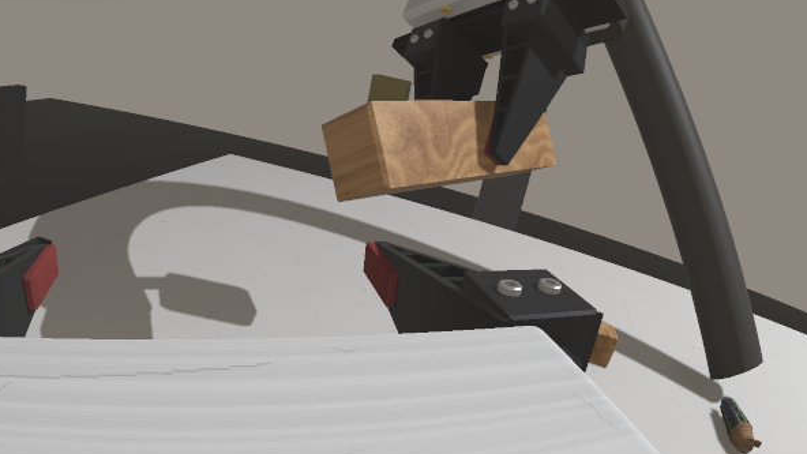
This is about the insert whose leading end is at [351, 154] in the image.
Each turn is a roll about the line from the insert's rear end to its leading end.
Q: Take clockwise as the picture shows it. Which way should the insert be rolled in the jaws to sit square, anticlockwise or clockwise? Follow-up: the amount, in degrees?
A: 6.6° clockwise
